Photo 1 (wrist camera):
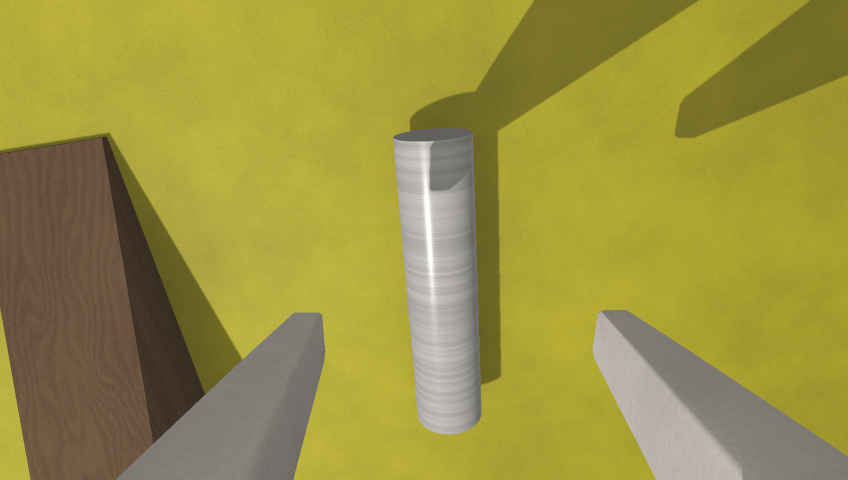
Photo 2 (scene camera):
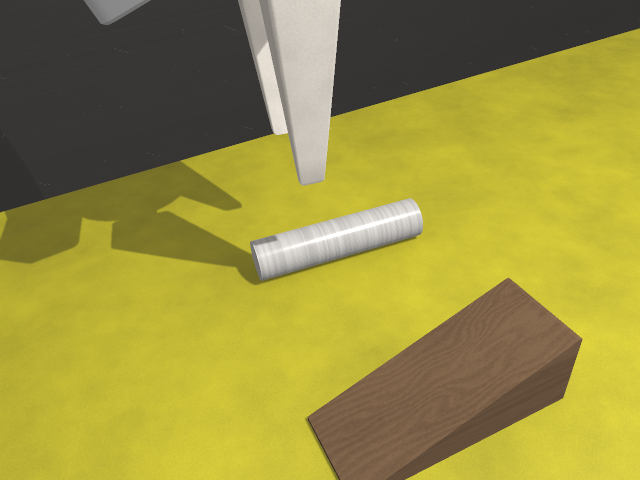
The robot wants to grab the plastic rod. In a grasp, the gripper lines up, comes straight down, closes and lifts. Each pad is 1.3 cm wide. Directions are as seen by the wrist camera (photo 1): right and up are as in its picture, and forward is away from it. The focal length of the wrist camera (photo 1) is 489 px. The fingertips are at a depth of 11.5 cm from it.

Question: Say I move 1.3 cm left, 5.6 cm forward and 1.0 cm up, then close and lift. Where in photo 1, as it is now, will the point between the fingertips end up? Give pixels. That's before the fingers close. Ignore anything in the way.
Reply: (412, 272)

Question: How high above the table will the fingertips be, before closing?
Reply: 2.6 cm

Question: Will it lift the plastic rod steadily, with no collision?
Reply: No
